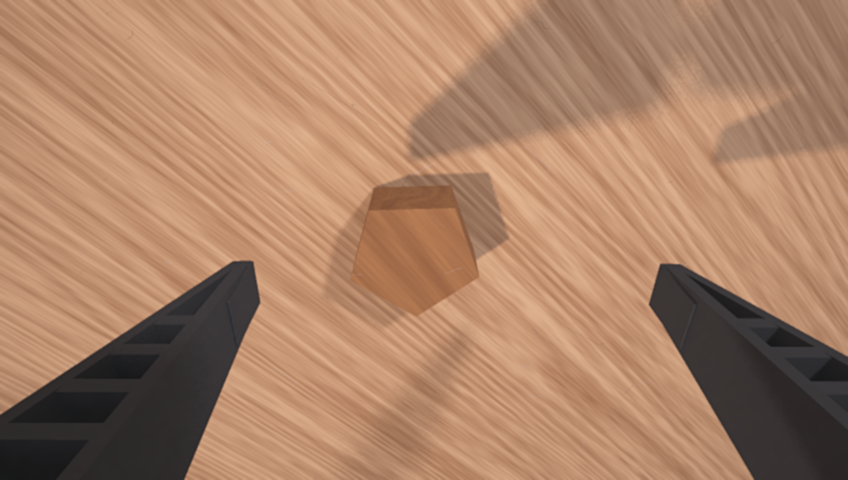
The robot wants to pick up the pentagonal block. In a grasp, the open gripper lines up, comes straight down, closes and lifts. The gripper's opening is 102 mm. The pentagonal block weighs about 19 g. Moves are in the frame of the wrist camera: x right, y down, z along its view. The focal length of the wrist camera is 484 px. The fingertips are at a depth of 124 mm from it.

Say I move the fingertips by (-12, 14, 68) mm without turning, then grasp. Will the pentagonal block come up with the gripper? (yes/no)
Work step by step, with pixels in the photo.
Open fingertips: (285, 302) and (541, 303)
Their height above the table: 13 mm
Way in: clear.
The fingers overlap it by 8 mm from their tips.
They meet a corner or a slope.
That's too steep for friction to hold.
Answer: no
